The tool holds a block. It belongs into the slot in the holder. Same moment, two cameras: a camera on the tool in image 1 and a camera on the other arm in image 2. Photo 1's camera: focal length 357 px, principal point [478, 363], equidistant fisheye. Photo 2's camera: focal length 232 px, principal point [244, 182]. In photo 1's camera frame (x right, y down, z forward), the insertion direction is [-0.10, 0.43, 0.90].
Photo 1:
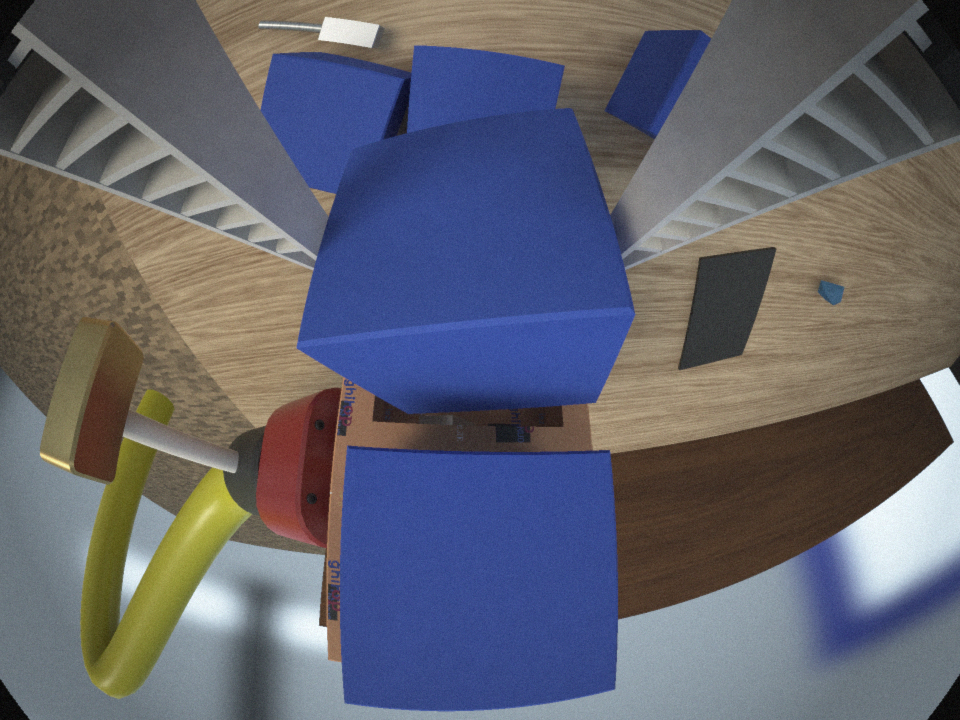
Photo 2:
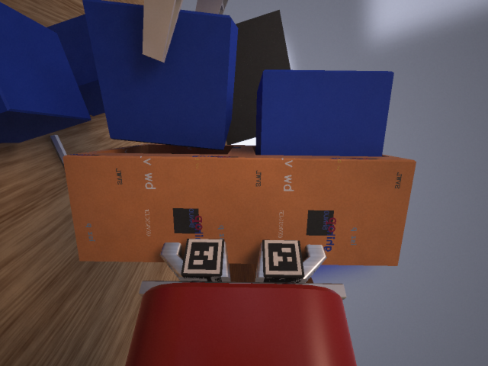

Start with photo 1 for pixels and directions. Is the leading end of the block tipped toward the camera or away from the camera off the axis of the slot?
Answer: Away
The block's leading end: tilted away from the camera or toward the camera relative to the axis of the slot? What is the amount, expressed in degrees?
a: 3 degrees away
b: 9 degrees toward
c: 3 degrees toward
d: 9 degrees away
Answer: d
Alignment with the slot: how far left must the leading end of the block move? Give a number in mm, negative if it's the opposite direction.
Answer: +7.6
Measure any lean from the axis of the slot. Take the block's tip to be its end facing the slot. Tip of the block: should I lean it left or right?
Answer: Left.
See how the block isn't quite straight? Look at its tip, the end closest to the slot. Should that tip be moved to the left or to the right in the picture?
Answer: Left
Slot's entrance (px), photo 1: [470, 339]
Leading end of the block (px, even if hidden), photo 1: [496, 323]
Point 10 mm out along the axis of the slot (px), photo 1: [472, 324]
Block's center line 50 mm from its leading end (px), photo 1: [459, 220]
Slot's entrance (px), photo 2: [179, 148]
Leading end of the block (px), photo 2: [181, 128]
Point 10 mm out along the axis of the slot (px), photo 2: [178, 131]
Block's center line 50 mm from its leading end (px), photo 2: [178, 33]
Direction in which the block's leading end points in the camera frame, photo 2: [-0.10, 0.86, 0.51]
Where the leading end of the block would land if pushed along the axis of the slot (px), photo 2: [182, 147]
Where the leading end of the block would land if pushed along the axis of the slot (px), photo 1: [491, 340]
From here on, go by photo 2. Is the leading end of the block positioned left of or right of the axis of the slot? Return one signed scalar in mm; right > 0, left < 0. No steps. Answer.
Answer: +2.2
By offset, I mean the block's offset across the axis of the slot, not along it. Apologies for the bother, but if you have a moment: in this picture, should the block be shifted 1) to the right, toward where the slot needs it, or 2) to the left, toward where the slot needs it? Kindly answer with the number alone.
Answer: 2
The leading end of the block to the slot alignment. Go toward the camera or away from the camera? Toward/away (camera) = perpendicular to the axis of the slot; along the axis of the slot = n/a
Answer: Toward
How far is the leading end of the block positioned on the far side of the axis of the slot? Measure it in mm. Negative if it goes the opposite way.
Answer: +7.4
